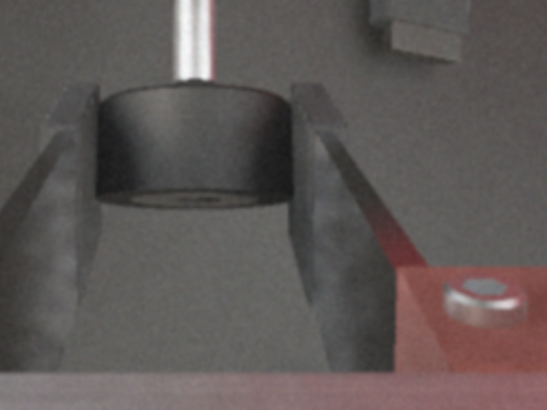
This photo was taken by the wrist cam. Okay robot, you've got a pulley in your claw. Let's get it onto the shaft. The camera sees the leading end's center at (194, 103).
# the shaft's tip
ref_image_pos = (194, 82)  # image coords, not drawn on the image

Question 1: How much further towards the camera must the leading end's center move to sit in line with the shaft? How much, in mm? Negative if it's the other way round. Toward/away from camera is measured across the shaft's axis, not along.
0.0
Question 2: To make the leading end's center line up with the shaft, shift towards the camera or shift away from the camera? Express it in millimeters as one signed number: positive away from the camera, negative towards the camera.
0.0
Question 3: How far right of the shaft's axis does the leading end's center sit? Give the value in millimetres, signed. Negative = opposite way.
0.0
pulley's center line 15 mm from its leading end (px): (194, 197)
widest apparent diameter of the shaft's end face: 42 px
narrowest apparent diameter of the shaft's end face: 9 px
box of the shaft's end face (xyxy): [174, 77, 215, 87]
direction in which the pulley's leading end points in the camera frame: [0.00, -0.95, 0.30]
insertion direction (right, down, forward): [0.00, -0.95, 0.30]
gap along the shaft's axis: 3.6 mm
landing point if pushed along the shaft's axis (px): (194, 82)
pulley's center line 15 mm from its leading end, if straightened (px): (194, 197)
